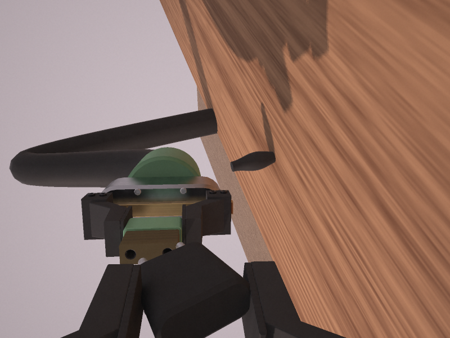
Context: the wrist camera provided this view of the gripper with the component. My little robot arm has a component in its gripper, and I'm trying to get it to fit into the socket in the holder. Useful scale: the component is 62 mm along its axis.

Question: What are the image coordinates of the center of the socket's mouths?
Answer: [149, 253]

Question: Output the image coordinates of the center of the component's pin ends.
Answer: [161, 253]

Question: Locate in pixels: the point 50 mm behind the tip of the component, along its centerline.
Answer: [195, 299]

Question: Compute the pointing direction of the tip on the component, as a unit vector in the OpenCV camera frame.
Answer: [-0.41, -0.07, 0.91]

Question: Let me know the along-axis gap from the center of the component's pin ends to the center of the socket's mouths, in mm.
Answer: 11.9 mm

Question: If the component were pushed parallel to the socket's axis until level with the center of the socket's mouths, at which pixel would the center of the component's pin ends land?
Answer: [163, 243]

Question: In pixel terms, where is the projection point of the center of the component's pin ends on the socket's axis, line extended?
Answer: [146, 264]

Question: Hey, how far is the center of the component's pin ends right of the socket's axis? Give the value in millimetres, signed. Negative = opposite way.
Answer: +6.0

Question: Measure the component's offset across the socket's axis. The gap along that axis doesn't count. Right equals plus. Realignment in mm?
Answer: -6.0 mm

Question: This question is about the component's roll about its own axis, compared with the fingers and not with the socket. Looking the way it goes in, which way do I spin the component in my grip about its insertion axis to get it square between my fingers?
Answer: Clockwise

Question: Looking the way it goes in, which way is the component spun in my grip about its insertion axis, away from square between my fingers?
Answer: Counterclockwise

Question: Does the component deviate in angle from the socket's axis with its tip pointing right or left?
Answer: left

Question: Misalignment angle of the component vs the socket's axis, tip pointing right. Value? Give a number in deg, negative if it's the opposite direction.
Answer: -16

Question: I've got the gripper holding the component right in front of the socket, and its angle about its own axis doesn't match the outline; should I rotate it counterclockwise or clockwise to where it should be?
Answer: Rotate it 15° clockwise.

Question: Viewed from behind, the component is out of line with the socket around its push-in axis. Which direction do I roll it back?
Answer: Clockwise

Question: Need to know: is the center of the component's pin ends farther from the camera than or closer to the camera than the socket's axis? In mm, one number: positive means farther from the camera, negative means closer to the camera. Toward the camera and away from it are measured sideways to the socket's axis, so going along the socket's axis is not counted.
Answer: -6.7

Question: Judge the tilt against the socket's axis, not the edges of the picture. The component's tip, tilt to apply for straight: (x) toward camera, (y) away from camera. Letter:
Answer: x

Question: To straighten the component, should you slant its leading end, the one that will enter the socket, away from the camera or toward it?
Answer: toward
